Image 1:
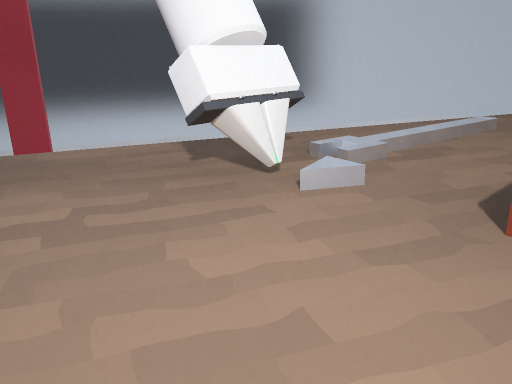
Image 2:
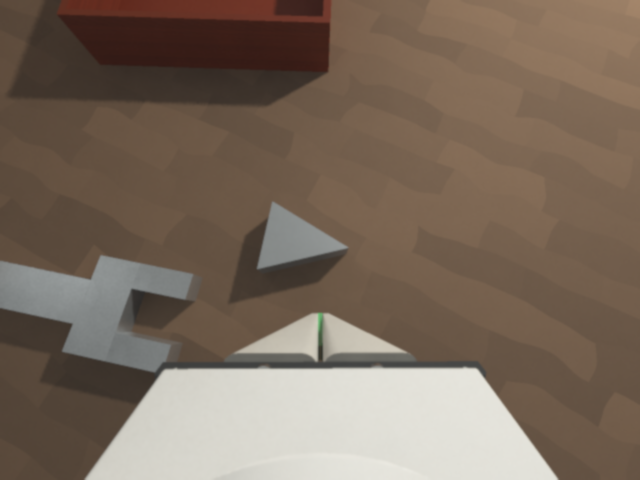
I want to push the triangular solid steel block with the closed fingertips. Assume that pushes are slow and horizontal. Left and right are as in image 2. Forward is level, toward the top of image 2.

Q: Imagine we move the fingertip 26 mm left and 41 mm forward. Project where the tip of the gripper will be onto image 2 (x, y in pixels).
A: [269, 236]

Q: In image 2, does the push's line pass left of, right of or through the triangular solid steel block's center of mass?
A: Left of it

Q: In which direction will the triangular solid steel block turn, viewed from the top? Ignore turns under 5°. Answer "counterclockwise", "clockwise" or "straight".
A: clockwise

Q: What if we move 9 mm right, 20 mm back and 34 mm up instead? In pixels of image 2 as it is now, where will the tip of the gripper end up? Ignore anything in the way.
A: [347, 380]
